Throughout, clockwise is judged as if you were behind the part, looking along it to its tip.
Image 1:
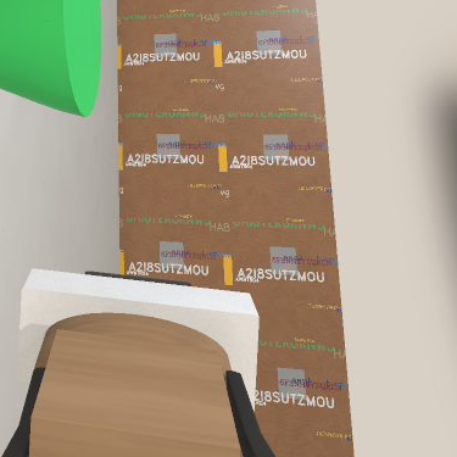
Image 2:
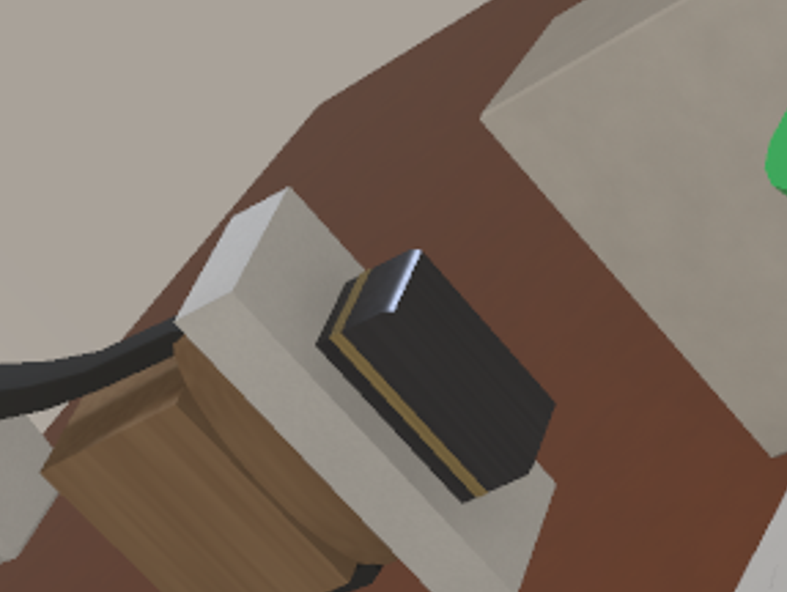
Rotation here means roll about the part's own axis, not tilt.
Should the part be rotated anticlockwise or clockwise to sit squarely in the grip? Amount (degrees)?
Anticlockwise, 5°
